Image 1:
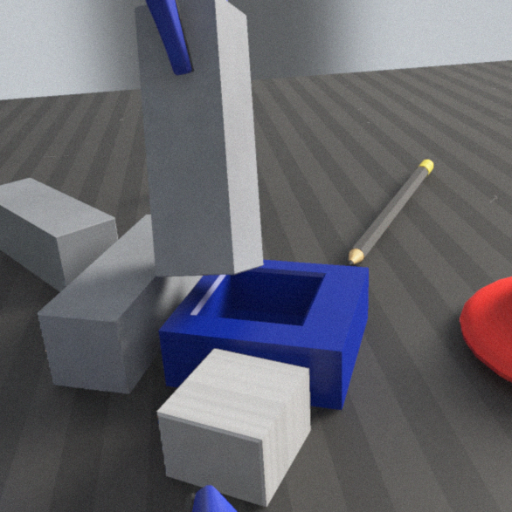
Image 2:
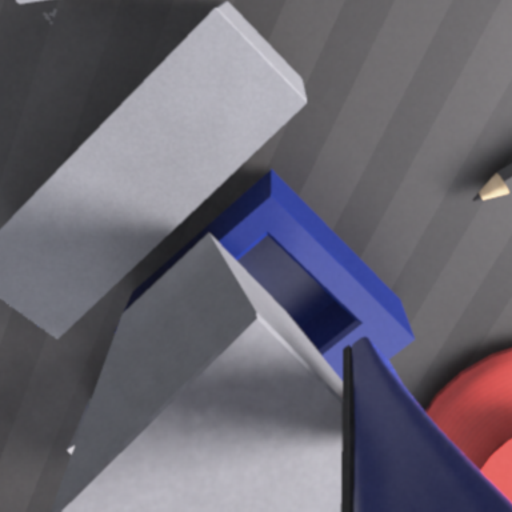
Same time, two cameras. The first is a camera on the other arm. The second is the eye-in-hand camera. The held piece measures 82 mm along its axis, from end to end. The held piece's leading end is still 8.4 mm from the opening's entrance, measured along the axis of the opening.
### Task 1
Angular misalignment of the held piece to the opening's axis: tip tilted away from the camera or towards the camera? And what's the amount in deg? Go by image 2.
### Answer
19.9 deg away
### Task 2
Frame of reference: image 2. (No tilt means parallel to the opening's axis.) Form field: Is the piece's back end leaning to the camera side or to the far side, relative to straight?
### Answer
The back end leans 19.9° to the camera side.
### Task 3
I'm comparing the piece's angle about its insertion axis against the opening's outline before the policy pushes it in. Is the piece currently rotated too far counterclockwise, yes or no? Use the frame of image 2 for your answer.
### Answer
No.
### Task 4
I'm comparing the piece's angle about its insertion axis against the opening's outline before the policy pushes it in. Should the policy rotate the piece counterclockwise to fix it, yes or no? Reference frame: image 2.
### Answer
Yes.
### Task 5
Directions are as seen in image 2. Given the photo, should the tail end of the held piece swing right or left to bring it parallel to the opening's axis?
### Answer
left
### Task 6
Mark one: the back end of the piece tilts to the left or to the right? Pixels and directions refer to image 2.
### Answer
right
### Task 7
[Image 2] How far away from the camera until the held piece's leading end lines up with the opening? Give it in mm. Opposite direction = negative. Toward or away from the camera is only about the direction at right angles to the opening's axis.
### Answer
6.7
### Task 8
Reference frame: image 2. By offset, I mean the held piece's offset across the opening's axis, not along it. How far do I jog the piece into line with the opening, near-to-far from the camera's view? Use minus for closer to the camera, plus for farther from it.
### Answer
+6.7 mm
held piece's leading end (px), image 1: [211, 271]
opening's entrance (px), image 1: [261, 292]
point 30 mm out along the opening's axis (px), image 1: [256, 206]
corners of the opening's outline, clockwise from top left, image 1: [229, 266], [322, 274], [300, 323], [195, 313]
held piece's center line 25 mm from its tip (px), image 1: [205, 193]
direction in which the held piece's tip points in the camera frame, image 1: [0.07, 1.00, 0.07]
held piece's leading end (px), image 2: [206, 311]
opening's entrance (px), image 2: [264, 321]
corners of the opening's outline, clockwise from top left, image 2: [168, 320], [267, 236], [356, 322], [261, 397]
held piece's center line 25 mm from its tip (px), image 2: [213, 341]
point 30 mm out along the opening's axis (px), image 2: [261, 403]
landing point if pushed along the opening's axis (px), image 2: [210, 293]
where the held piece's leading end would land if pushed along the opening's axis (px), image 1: [213, 294]
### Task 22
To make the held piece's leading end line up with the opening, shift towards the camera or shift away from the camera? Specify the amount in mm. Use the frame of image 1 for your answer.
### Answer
1.5 mm towards
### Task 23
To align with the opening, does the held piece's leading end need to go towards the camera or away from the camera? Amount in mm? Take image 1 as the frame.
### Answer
1.5 mm towards
